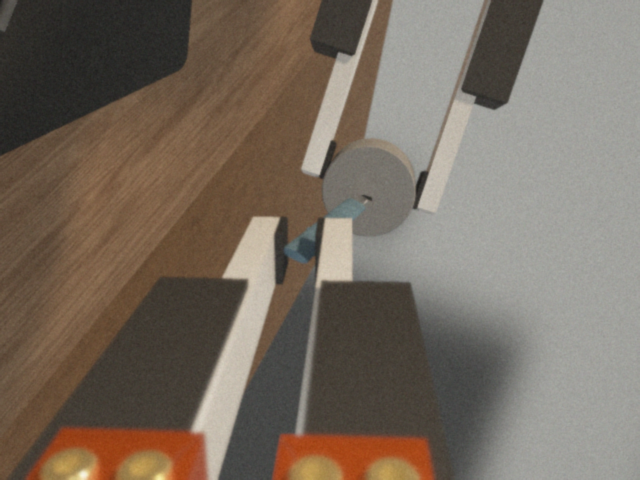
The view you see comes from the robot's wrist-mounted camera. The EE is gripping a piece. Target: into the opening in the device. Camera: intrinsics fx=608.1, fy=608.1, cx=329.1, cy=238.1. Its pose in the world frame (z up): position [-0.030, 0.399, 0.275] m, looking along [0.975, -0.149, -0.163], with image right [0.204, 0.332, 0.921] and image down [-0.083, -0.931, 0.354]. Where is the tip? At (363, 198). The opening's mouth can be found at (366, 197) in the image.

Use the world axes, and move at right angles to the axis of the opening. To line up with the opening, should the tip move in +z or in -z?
+z
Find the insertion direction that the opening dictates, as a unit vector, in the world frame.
[0.97, 0.19, -0.15]
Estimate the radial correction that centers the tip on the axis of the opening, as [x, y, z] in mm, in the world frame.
[0.1, 0.4, 1.0]
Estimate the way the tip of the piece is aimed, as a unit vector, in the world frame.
[0.98, 0.21, 0.03]
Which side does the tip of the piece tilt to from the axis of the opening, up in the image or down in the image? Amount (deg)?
down, 2°
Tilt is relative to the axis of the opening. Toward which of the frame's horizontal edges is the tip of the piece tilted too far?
Toward the bottom edge
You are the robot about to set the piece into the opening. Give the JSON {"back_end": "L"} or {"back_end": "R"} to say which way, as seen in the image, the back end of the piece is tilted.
{"back_end": "L"}
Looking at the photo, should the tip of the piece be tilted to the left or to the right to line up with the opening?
To the left.
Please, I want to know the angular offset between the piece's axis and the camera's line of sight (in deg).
18°
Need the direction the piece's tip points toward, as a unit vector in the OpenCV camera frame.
[0.29, -0.27, 0.92]
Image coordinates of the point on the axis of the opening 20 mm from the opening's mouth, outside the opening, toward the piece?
(362, 213)
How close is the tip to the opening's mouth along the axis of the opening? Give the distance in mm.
Can't tell exactly from nearly end-on: probably 0 to 4 mm. A look from the side would help.
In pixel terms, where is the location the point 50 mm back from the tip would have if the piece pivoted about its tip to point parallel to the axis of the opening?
(350, 243)
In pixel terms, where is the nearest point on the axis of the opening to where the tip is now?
(366, 198)
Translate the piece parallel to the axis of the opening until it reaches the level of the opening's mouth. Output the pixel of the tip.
(363, 197)
